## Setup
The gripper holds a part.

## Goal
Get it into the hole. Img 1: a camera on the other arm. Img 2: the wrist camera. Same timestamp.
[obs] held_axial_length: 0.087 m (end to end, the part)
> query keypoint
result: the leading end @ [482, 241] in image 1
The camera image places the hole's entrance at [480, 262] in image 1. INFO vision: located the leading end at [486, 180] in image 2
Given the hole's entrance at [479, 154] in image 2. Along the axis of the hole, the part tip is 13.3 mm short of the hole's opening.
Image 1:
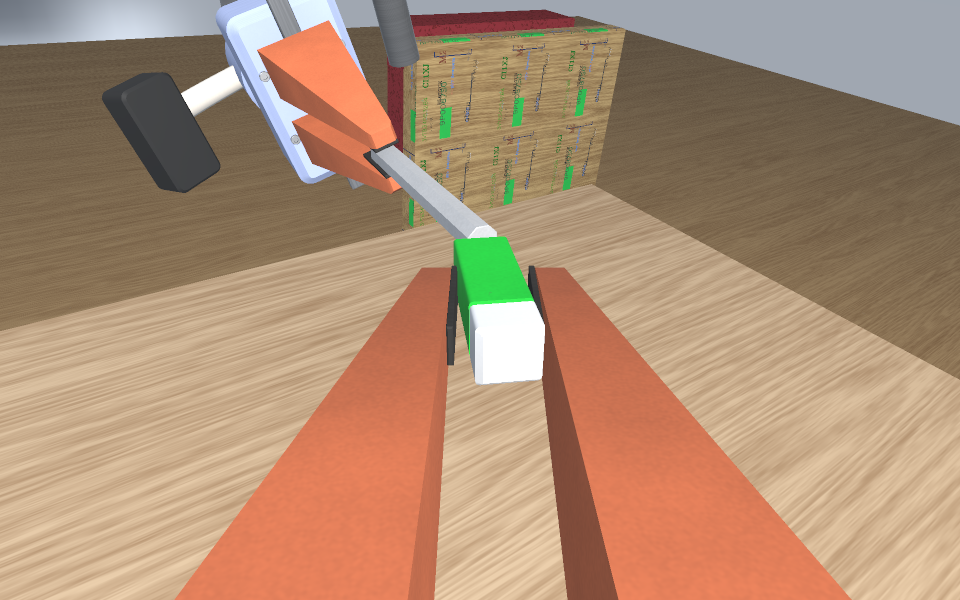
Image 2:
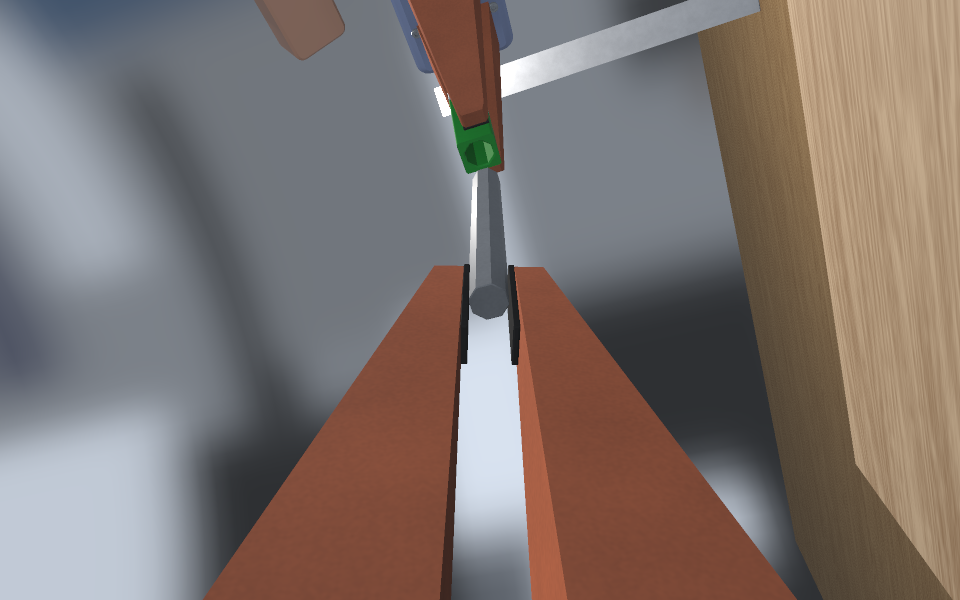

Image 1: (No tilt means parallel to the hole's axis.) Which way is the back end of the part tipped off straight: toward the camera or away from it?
The back end is tipped toward the camera.

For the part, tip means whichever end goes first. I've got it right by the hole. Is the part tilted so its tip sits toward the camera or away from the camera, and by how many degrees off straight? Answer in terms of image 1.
Tip away from the camera, 7°

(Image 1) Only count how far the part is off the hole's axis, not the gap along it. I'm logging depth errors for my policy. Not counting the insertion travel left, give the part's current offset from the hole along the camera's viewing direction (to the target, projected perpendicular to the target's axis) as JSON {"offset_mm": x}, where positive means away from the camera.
{"offset_mm": 0.9}

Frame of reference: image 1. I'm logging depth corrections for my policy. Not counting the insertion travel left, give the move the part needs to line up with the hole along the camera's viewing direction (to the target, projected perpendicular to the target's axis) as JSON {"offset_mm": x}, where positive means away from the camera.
{"offset_mm": -0.9}

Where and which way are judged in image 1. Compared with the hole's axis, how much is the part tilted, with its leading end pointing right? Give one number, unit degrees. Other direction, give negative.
17
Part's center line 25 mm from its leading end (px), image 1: [446, 209]
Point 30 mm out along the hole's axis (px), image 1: [466, 218]
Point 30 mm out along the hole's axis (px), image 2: [490, 204]
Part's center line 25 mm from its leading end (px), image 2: [486, 206]
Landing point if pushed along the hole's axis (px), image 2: [481, 159]
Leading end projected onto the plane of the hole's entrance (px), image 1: [490, 262]

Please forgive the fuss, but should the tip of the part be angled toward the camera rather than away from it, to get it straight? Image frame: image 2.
Yes
